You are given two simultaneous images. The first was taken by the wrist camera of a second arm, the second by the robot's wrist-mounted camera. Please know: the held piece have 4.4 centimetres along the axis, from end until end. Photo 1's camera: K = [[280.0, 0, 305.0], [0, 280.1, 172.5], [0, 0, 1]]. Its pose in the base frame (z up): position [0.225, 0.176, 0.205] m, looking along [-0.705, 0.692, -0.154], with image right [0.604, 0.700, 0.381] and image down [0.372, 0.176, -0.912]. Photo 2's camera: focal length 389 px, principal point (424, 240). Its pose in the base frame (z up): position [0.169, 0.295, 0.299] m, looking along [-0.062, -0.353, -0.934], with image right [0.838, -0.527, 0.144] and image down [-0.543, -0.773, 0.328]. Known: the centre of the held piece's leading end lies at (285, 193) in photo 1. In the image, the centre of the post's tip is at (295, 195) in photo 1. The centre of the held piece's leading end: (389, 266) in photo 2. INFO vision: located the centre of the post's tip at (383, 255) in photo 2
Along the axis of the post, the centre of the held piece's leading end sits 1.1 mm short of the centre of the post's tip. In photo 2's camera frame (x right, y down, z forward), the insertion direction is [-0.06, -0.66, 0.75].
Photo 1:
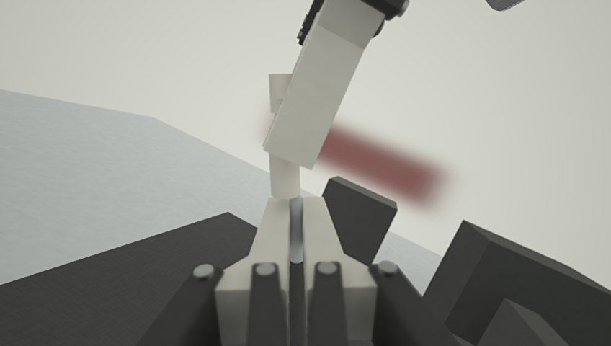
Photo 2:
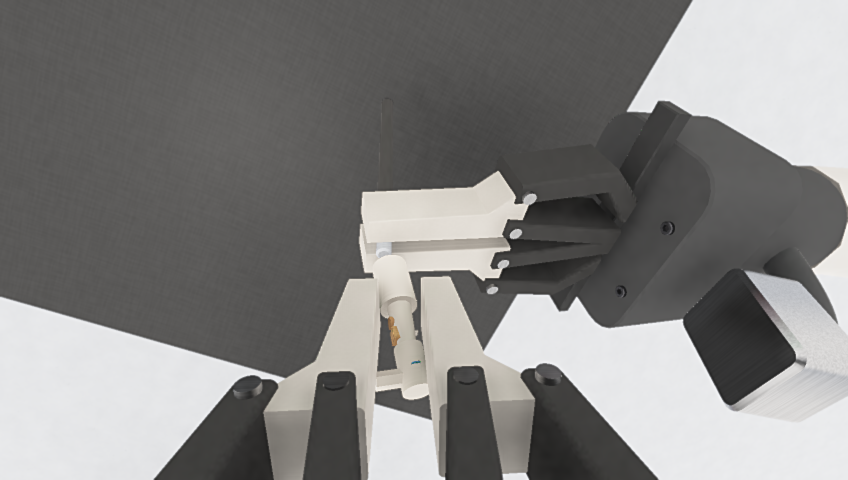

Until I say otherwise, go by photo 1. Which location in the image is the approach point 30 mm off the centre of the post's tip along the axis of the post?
(295, 119)
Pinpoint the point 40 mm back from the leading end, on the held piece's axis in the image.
(281, 87)
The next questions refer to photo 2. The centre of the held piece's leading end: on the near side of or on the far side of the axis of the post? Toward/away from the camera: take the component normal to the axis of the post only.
Far side
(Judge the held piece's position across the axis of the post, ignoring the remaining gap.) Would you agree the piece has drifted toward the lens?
No
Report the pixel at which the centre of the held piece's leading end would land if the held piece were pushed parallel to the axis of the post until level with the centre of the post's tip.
(389, 263)
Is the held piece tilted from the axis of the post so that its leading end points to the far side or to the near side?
Near side
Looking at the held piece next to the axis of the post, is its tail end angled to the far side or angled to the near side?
Far side
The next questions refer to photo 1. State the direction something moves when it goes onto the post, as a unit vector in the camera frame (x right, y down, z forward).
[0.00, 0.99, 0.15]
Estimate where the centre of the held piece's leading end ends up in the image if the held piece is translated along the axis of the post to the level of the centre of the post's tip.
(285, 196)
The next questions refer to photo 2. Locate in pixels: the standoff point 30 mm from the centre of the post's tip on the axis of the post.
(382, 330)
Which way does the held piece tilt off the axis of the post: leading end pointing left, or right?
Left
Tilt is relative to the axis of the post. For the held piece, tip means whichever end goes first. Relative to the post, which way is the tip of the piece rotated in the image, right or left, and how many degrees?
Left, 10.0 degrees
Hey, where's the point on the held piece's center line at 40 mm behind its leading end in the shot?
(414, 375)
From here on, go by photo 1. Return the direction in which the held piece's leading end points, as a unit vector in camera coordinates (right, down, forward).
[0.02, 0.95, 0.32]
